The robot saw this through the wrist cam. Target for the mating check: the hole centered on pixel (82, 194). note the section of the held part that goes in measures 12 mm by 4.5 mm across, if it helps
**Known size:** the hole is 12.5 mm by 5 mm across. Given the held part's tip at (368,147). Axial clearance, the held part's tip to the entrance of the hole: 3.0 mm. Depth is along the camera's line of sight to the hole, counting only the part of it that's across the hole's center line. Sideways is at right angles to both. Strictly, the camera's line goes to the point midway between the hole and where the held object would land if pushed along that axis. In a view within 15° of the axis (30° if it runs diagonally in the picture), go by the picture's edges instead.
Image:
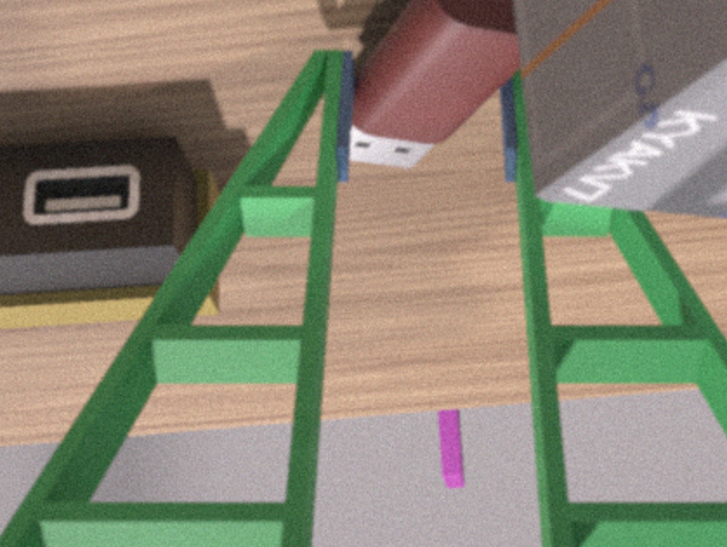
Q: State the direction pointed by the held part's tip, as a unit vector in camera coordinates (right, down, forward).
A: [-0.35, 0.41, 0.84]
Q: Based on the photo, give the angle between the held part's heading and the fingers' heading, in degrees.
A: 69°
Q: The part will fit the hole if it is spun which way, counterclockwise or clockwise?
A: counterclockwise
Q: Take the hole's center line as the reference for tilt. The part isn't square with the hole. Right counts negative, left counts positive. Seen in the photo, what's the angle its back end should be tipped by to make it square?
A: 18°
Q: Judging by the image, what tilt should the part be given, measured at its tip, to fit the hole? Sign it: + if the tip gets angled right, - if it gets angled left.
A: 18°
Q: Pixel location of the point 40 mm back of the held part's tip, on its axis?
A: (488,9)
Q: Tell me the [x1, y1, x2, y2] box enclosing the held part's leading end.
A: [324, 124, 412, 169]
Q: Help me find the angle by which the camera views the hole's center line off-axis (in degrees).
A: 25°
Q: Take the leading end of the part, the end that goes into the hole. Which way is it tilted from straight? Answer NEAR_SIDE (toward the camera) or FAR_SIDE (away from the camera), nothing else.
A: FAR_SIDE
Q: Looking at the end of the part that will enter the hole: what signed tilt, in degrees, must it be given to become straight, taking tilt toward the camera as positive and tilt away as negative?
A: 9°
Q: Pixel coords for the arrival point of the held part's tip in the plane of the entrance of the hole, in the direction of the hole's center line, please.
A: (369,155)
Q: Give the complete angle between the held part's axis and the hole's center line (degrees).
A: 20°
